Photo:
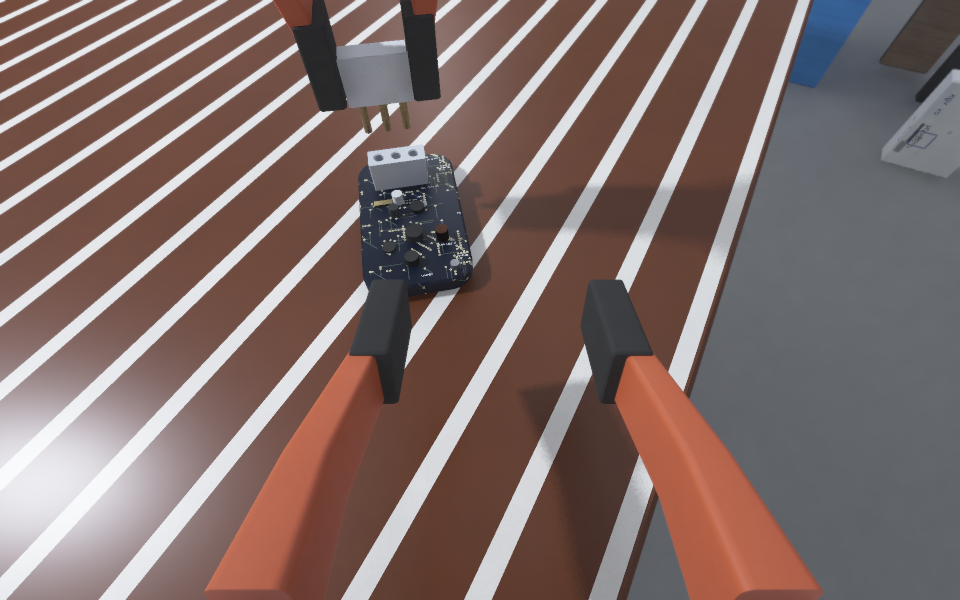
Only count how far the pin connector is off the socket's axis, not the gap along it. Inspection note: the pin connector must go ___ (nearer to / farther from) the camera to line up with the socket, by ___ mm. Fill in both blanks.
Farther from, 6.2 mm
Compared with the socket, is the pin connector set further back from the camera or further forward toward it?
Further forward
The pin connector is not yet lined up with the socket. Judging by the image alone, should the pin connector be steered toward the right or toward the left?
Toward the right
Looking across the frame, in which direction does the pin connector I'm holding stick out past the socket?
To the left.
